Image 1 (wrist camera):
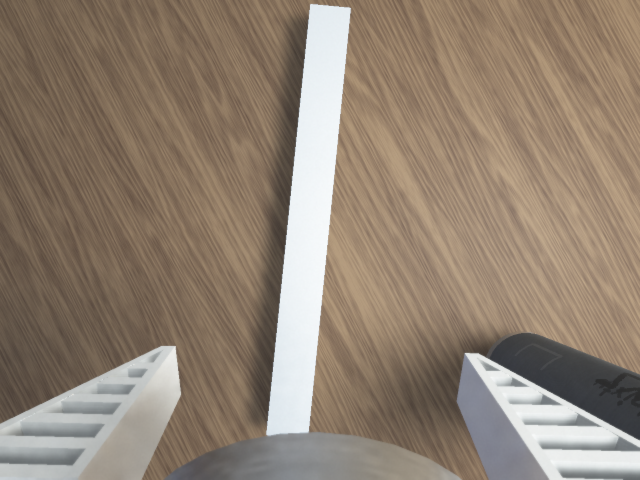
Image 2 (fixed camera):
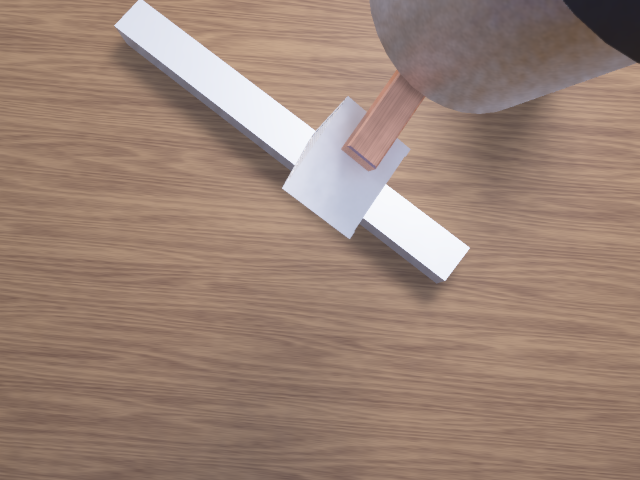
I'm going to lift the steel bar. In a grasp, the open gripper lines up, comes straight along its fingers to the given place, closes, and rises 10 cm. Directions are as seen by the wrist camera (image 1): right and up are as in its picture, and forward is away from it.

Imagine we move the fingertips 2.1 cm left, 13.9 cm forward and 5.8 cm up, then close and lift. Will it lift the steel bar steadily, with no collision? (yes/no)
yes

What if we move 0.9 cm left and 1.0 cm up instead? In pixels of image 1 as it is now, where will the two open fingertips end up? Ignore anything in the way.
(145, 335) and (427, 342)

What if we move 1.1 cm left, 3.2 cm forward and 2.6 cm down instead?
(181, 410) and (397, 416)

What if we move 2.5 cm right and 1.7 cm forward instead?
(274, 352) and (518, 358)
